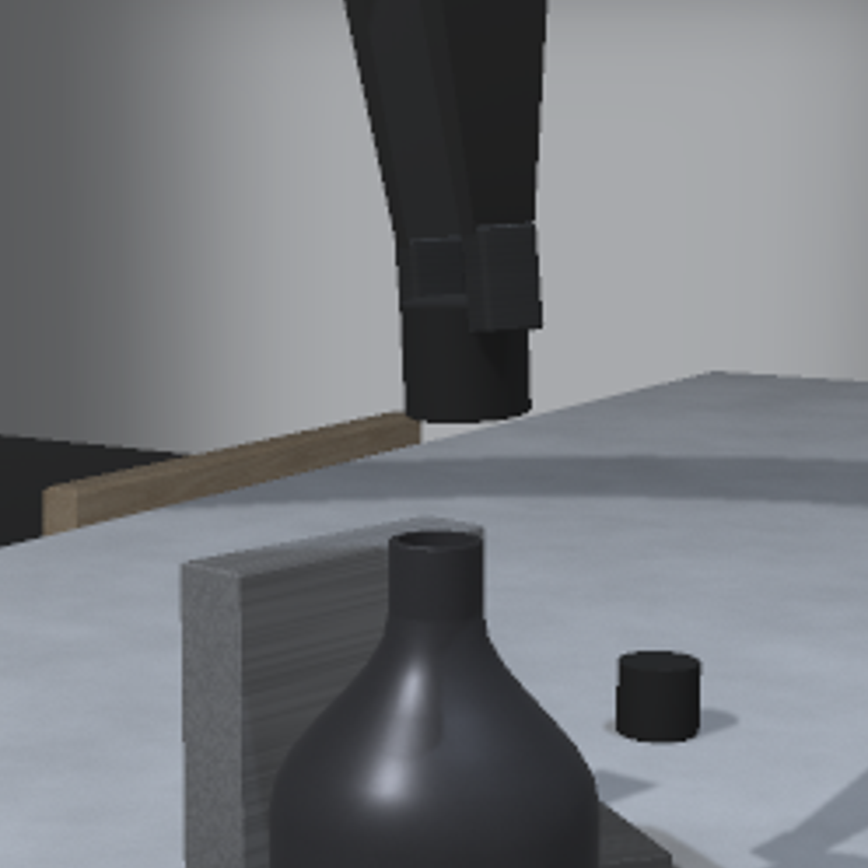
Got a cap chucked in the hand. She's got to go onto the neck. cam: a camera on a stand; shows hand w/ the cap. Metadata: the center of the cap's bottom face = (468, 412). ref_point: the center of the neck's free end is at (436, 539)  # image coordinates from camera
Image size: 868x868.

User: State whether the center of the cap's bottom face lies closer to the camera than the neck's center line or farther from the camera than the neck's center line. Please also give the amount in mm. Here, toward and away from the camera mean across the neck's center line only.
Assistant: Unclear from this view: somewhere between 2.0 mm closer and 11.0 mm farther. A closer look or another angle would help.
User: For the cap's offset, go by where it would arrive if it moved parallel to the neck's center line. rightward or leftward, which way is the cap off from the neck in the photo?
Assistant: rightward
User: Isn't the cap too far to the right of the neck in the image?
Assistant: Yes
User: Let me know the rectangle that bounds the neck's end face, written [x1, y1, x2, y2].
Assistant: [388, 530, 484, 548]
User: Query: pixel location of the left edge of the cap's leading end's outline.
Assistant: (404, 415)
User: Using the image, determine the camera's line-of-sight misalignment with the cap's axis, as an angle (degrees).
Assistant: 80.2
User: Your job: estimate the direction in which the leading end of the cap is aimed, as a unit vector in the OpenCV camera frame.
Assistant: [0.05, 0.97, 0.22]
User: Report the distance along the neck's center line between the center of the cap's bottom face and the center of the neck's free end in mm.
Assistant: 20.7 mm
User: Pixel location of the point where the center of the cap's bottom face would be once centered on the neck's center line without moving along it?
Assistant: (437, 414)
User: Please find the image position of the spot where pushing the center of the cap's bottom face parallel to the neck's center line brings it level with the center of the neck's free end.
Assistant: (466, 537)
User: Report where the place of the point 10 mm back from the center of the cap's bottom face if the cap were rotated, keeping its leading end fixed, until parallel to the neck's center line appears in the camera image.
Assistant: (468, 351)
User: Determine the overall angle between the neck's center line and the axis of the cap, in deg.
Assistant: 3.7
